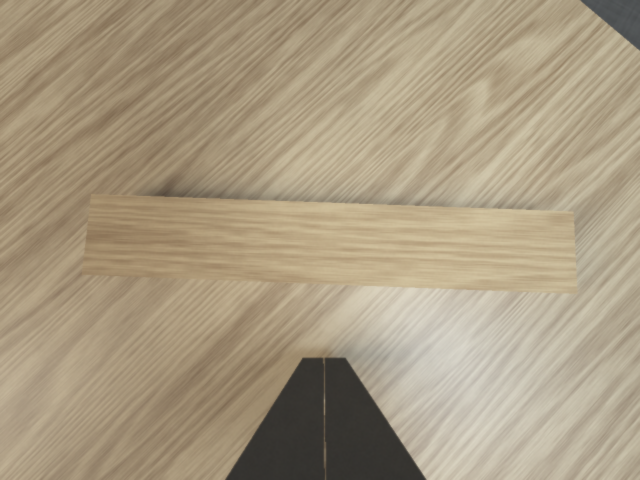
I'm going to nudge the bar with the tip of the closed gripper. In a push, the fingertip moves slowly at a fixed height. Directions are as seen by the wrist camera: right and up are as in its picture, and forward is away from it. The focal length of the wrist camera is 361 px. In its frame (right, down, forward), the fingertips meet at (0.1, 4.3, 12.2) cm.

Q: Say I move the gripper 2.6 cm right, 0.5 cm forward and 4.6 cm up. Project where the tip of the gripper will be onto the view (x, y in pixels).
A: (397, 229)

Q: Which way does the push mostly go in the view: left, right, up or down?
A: up

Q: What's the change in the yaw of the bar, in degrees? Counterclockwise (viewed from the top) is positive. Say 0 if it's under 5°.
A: 16
